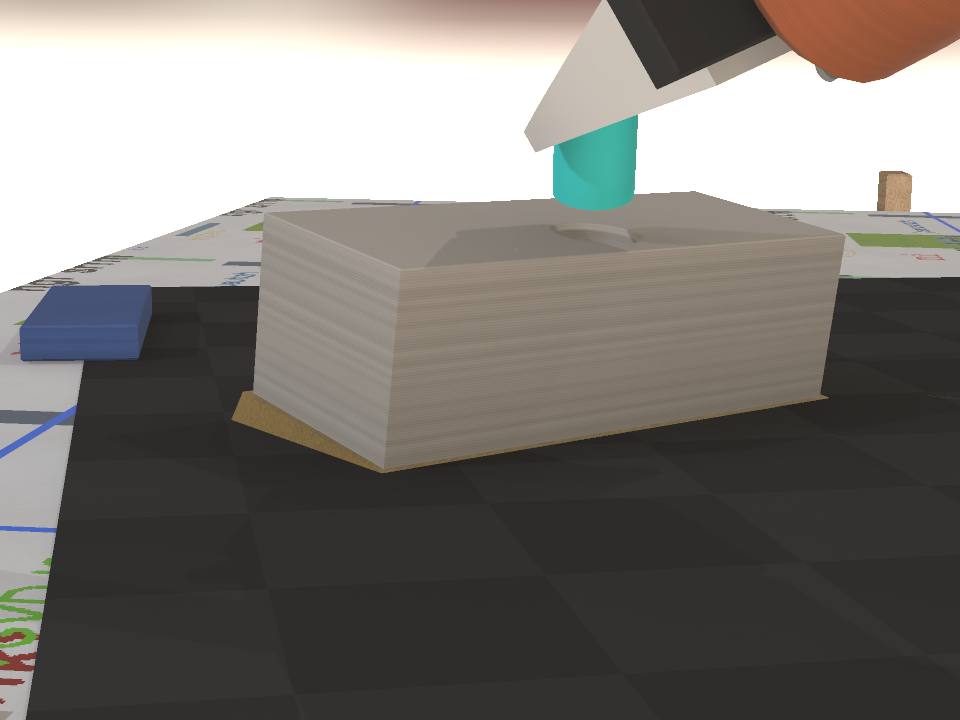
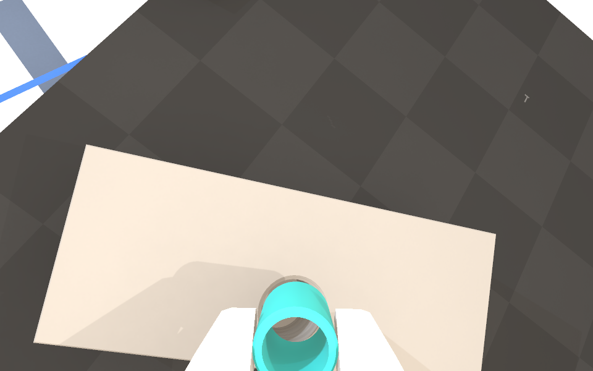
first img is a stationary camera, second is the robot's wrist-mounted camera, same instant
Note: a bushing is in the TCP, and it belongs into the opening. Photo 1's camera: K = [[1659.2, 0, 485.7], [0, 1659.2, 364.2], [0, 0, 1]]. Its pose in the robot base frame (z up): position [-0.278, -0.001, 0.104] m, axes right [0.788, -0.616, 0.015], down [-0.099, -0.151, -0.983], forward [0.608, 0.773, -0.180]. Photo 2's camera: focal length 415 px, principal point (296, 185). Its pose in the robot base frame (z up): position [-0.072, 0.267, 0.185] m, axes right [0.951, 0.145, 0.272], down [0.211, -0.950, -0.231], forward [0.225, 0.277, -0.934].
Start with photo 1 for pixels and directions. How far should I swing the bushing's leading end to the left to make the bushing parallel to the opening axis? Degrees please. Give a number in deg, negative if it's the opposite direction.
4

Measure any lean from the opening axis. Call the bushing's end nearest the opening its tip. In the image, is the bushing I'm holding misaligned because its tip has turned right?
Yes

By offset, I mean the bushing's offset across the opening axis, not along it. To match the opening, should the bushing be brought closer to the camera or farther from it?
Farther

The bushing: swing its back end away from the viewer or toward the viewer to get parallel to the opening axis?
away

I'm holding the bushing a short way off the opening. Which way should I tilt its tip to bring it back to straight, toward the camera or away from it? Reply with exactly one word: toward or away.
toward
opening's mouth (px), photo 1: (596, 232)
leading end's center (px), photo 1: (593, 192)
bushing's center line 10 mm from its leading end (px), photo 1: (594, 149)
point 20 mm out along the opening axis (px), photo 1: (607, 140)
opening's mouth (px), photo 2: (293, 312)
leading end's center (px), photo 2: (295, 315)
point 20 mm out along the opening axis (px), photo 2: (314, 328)
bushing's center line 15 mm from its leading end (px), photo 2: (295, 335)
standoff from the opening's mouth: 8.8 mm
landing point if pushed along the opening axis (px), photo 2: (287, 309)
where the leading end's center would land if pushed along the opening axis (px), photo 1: (588, 232)

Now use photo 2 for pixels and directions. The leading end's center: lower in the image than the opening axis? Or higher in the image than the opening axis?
higher

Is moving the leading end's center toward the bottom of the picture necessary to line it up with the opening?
yes
